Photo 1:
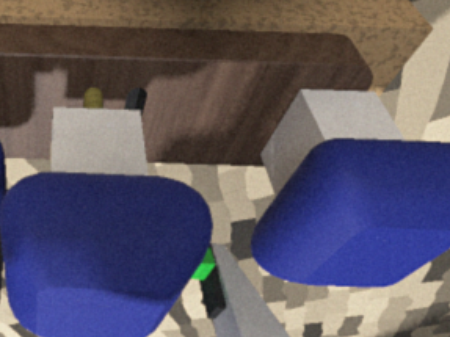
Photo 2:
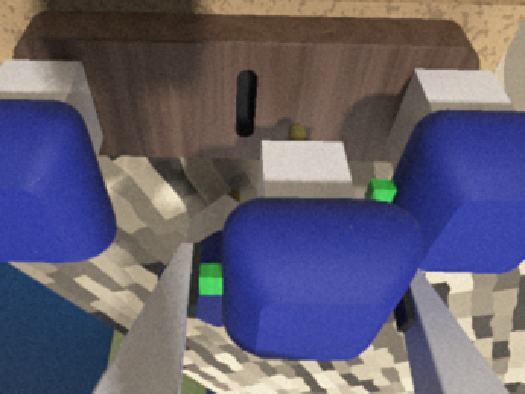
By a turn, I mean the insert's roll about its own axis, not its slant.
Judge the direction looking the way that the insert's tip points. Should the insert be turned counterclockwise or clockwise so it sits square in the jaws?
Clockwise

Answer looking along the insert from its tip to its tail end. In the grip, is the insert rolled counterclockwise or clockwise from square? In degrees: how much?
Clockwise, 4°

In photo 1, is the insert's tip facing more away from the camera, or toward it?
Away
